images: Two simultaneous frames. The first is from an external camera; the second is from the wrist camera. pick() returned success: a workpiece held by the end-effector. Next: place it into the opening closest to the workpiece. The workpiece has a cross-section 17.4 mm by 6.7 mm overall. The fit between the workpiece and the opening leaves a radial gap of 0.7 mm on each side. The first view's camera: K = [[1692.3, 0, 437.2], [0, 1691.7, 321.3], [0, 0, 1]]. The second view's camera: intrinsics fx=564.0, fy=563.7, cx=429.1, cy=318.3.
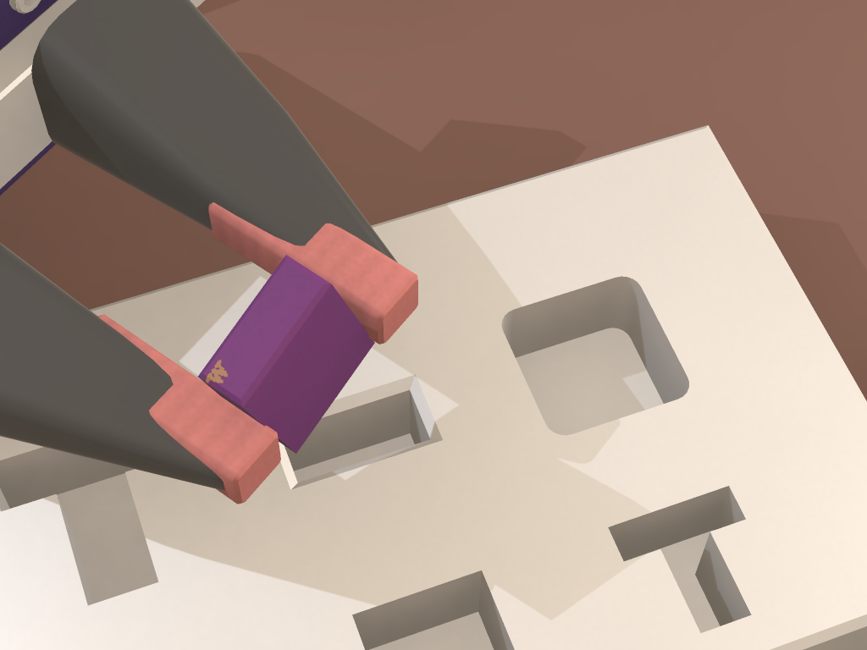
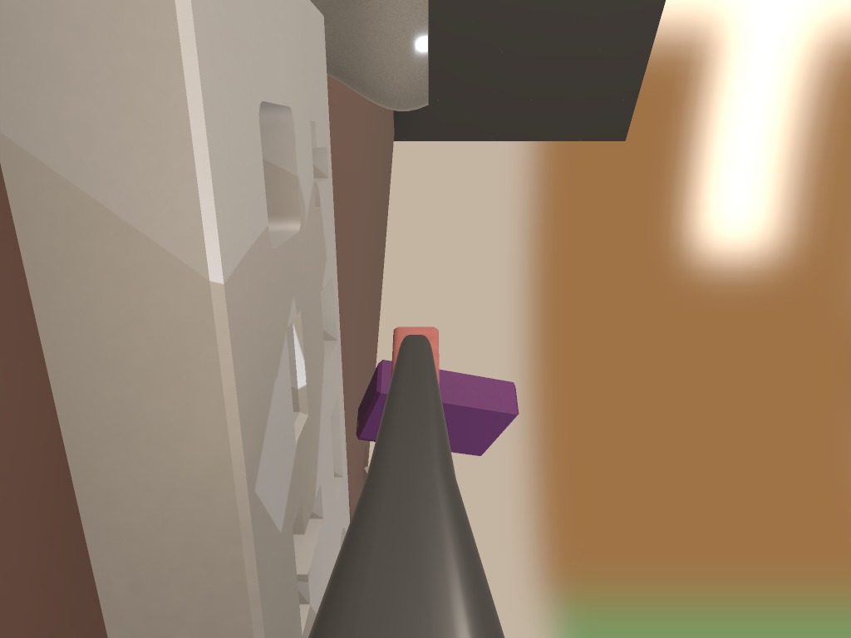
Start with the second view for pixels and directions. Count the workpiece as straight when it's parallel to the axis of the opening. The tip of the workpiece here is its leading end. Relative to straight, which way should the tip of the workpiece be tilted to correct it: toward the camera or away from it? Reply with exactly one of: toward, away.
away
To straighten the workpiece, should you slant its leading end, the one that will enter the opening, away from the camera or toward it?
away
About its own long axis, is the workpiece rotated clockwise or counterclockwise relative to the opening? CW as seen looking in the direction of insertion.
Counterclockwise
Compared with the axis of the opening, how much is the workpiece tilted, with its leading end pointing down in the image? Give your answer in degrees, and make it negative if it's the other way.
-9
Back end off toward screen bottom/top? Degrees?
Toward screen bottom, 9°
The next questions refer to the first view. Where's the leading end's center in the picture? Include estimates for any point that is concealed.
(316, 385)
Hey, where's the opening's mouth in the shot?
(354, 431)
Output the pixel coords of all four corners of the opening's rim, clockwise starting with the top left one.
(278, 427), (409, 385), (430, 434), (297, 478)
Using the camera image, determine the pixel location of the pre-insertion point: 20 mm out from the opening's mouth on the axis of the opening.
(349, 356)
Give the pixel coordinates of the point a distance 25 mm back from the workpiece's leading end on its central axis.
(265, 330)
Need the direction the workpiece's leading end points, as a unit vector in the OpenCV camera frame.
[0.17, 0.28, 0.94]
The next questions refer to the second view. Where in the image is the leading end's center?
(366, 400)
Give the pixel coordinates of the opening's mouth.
(298, 375)
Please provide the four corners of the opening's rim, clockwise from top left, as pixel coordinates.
(299, 318), (306, 412), (297, 433), (288, 333)
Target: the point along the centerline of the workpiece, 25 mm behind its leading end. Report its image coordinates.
(495, 420)
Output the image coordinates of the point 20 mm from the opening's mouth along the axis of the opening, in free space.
(409, 375)
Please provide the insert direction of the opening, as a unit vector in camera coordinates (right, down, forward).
[-1.00, 0.00, 0.00]
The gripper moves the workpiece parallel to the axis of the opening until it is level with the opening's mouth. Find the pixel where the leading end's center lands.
(298, 400)
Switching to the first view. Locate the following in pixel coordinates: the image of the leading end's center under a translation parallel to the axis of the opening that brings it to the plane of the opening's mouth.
(321, 430)
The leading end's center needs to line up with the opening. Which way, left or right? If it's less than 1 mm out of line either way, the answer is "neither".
Right
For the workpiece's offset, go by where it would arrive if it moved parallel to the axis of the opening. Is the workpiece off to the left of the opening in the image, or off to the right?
It's off to the left.
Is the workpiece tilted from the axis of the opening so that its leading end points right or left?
Right
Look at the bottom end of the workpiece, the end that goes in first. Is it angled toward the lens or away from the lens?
away
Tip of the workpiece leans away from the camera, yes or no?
Yes
